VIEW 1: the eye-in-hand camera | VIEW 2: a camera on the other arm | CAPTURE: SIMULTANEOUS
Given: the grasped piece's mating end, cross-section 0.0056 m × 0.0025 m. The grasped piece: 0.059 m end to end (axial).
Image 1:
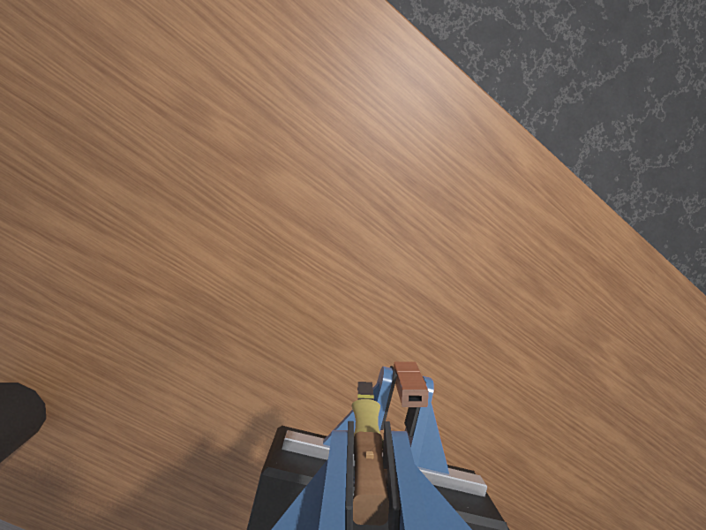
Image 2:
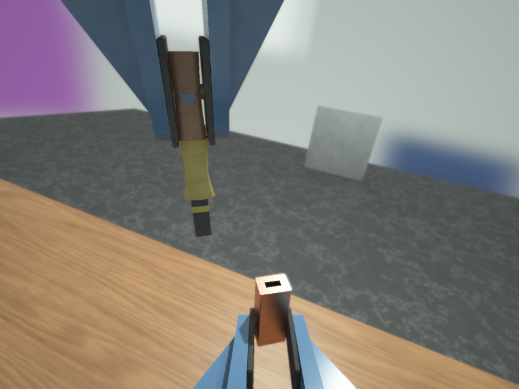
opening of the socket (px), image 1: (415, 398)
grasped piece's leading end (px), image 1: (365, 384)
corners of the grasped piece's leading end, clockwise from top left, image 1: (357, 381), (372, 381), (372, 388), (357, 387)
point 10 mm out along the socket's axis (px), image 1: (419, 411)
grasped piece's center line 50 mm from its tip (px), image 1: (369, 480)
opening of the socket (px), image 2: (273, 283)
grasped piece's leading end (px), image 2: (203, 234)
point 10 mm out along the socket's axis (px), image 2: (274, 262)
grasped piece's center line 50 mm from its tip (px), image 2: (187, 88)
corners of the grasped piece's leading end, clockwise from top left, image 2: (195, 233), (211, 231), (211, 235), (195, 237)
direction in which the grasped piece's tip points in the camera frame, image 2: [0.00, 0.90, 0.43]
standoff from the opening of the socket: 14.7 mm
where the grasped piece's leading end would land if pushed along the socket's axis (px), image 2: (205, 265)
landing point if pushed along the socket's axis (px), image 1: (362, 367)

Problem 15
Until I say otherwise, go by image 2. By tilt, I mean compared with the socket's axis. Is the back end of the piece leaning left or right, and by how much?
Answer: Left, 2°

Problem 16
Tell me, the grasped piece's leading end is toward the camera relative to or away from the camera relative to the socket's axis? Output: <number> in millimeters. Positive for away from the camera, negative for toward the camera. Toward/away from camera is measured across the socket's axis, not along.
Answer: 10.4

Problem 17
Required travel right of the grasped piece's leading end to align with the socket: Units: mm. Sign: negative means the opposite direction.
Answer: 25.3

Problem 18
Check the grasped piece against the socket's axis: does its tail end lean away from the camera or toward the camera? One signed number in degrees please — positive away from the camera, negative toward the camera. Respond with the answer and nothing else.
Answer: 1
